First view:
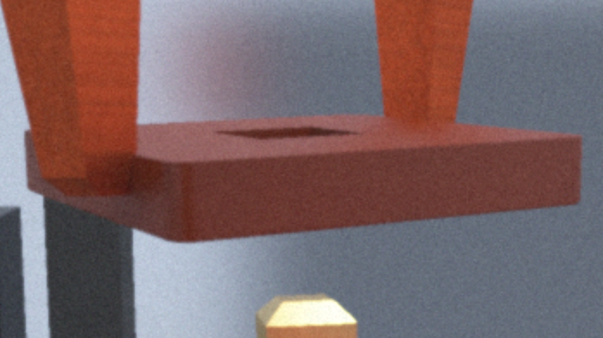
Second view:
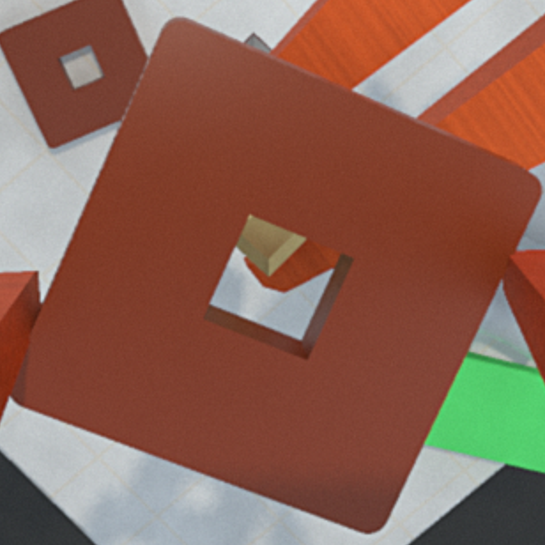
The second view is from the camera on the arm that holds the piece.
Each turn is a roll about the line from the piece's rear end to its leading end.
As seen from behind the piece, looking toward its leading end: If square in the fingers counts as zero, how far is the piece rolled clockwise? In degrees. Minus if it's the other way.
26.1
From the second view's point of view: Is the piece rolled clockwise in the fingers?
yes
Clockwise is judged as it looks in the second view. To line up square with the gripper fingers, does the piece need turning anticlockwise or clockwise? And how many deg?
26.1° anticlockwise
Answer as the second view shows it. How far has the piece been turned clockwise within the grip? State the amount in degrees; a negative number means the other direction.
26.1
